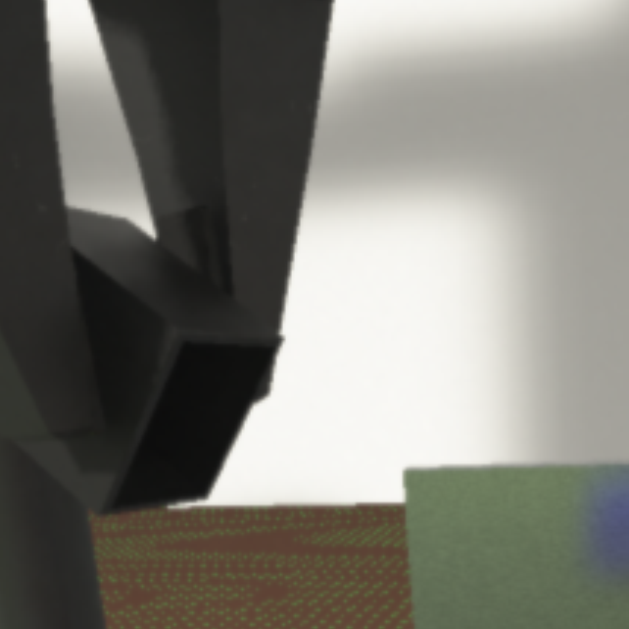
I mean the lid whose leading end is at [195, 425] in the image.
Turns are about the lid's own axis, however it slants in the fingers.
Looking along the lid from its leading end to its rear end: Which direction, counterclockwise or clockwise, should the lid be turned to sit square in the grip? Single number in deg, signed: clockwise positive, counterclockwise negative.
-7.0
